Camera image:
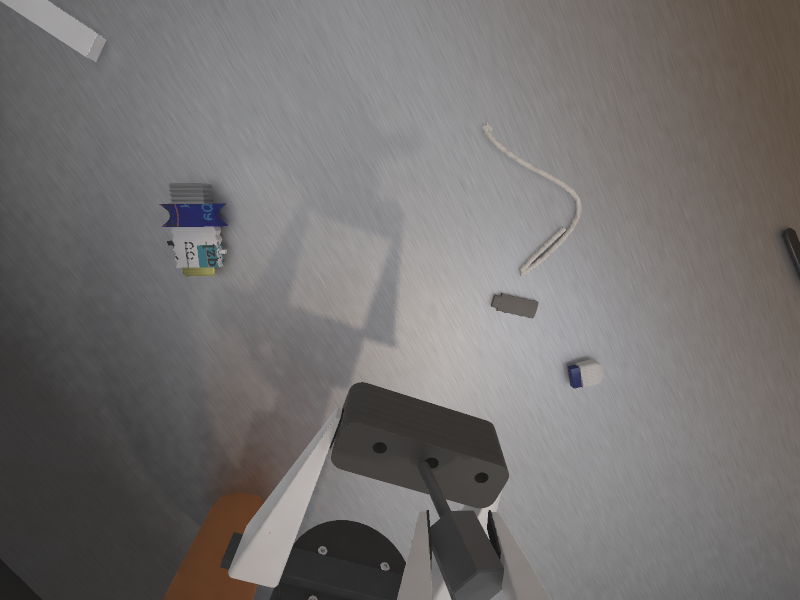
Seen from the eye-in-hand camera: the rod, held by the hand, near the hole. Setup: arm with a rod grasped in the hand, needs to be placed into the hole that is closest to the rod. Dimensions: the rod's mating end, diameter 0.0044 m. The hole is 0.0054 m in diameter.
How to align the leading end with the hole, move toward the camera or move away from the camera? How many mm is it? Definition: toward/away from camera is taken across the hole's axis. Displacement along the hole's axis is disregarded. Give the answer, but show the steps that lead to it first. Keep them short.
Leading end at x=423, y=466, hole at x=431, y=463
Gap along the axis ≈ 1.7 mm
Pushed straight in, it lands at x=423, y=463
Its miss has a component of 0.6 px toward the camera
Scale that way ≈ 2.06 px/mm
Offset = 0.6 / 2.06 = 0.3 mm
=> Away, 0.3 mm
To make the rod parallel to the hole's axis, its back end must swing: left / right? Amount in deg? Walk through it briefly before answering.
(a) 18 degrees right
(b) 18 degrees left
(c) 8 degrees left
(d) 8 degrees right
Leading end at x=423, y=466
30 mm back along its center line: x=457, y=539
If it were straight, that would be at x=427, y=539
The difference has a component of 29.6 px right
At about 3.24 px/mm, that's 29.6 / 3.24 = 9.1 mm
Its back end leans asin(9.1 / 30) = 18° that way, so its leading end points left
=> b
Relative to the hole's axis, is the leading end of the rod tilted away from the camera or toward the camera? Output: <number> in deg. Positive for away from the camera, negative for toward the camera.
-5
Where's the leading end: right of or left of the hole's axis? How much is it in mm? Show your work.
Leading end at x=423, y=466, hole at x=431, y=463
Gap along the axis ≈ 1.7 mm
Pushed straight in, it lands at x=423, y=463
Its miss has a component of 8.4 px left
Scale that way ≈ 2.65 px/mm
Offset = 8.4 / 2.65 = 3.2 mm
=> Left, 3.2 mm
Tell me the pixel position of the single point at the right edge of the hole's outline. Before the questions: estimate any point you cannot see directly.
x=438, y=462
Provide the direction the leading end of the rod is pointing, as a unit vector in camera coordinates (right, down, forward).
[-0.30, -0.41, 0.86]
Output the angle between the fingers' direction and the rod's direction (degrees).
19 degrees
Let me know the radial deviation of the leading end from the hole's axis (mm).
3.2 mm
